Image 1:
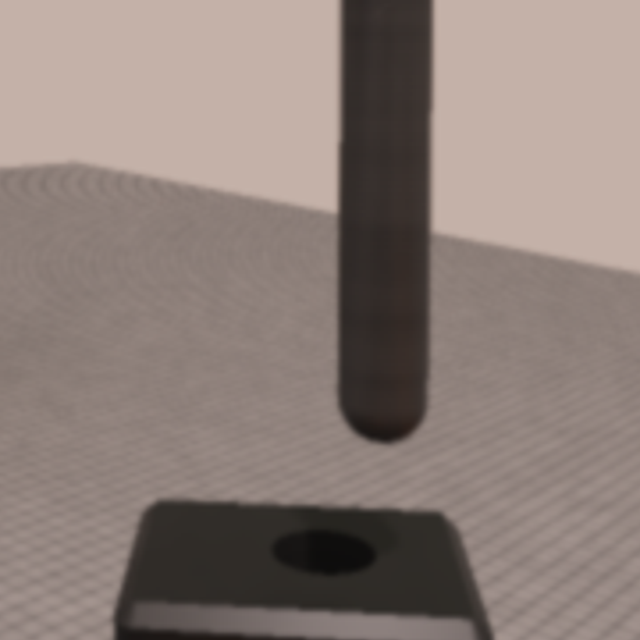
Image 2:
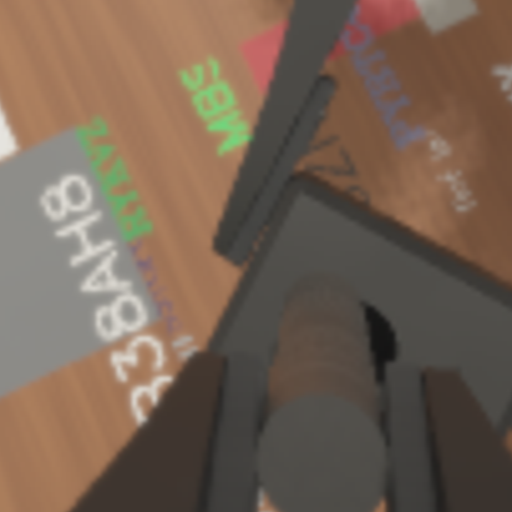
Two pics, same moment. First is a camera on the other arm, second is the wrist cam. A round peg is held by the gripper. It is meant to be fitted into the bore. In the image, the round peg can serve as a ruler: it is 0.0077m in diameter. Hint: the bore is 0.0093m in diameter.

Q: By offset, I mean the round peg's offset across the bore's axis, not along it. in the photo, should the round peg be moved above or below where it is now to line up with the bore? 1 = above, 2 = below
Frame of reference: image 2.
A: 2

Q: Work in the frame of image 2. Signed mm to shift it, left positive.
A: -2.6 mm
